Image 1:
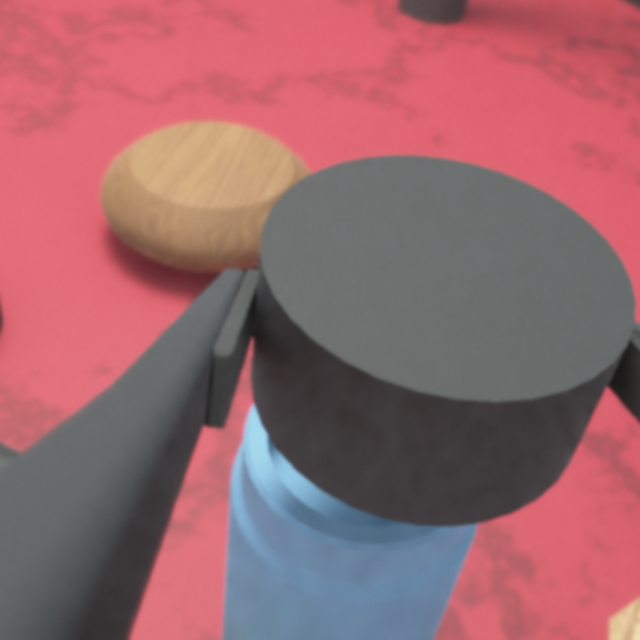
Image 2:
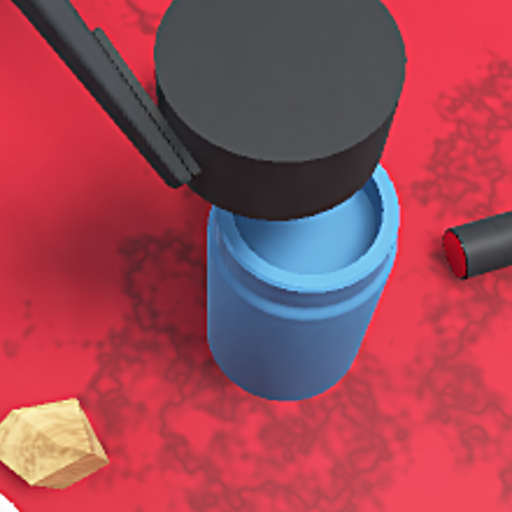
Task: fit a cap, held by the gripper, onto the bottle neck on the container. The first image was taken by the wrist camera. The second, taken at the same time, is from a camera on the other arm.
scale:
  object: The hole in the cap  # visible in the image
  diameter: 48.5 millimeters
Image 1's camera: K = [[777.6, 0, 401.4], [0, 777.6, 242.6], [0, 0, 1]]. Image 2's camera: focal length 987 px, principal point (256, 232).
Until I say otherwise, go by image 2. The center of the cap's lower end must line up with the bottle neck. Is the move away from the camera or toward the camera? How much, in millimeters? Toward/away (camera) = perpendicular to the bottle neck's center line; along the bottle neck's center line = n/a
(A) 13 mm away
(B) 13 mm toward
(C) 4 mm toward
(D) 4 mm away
C
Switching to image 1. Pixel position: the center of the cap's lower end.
(418, 379)
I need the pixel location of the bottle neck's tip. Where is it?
(368, 436)
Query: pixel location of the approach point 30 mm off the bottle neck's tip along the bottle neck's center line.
(392, 325)
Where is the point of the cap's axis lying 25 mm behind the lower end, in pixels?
(449, 259)
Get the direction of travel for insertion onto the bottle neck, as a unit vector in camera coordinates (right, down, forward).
[-0.17, 0.78, 0.60]
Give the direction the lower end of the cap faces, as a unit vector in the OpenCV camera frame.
[-0.17, 0.78, 0.60]
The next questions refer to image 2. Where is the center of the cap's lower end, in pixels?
(273, 120)
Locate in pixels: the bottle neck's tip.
(307, 205)
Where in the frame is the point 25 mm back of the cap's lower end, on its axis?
(280, 55)
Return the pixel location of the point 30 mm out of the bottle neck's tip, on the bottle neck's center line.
(320, 144)
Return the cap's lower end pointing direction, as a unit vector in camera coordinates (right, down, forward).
[-0.05, 0.45, 0.89]
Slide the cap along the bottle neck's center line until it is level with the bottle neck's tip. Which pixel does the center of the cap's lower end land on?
(265, 184)
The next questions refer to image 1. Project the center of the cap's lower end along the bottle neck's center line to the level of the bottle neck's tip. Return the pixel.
(389, 489)
